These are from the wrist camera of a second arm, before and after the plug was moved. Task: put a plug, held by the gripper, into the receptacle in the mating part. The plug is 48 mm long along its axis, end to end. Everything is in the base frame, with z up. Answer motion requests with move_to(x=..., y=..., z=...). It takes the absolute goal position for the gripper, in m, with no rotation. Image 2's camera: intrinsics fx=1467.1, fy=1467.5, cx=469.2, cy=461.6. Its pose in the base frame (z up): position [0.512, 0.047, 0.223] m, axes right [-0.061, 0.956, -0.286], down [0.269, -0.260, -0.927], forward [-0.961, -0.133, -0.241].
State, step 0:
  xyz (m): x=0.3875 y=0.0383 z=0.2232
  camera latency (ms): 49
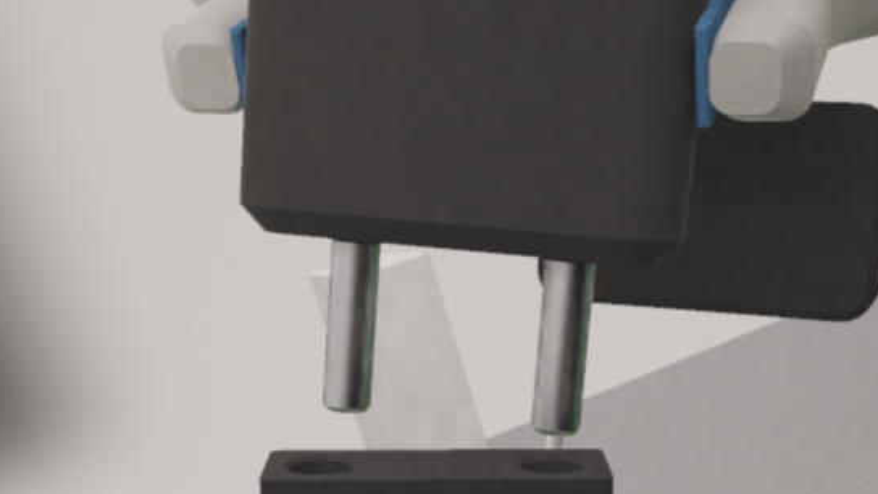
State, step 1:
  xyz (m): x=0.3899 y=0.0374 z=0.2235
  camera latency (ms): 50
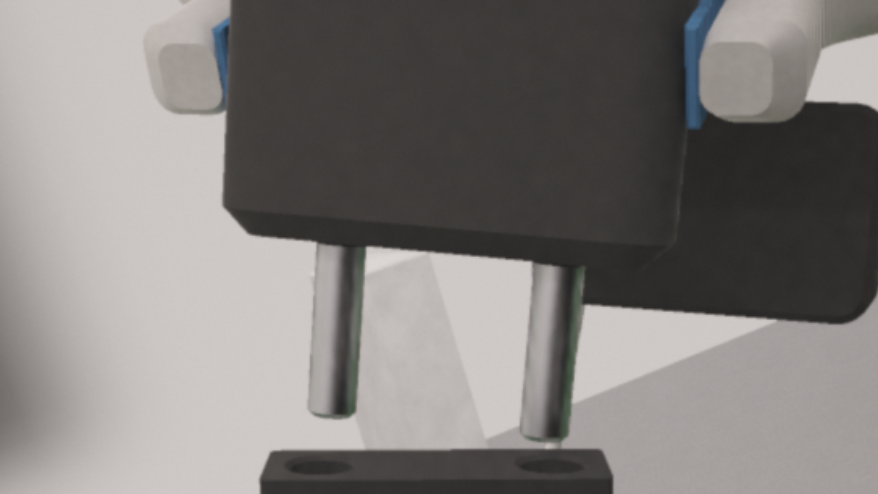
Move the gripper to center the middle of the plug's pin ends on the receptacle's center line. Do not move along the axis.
move_to(x=0.3985, y=0.0381, z=0.2233)

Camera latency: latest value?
50 ms
